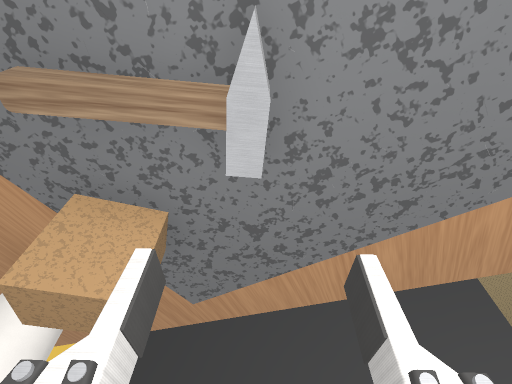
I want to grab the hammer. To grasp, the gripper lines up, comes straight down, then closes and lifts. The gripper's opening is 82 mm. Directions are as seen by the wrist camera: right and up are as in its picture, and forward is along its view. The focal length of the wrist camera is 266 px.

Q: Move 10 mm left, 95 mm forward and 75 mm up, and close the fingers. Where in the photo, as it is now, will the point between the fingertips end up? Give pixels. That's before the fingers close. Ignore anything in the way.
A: (242, 139)

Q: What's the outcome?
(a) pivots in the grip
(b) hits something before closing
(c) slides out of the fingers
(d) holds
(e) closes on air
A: d

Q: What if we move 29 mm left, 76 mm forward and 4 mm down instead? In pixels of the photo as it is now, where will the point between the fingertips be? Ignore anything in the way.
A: (215, 243)

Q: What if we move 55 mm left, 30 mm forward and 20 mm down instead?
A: (154, 289)

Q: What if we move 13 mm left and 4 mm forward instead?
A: (225, 265)

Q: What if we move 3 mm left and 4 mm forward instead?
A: (249, 265)
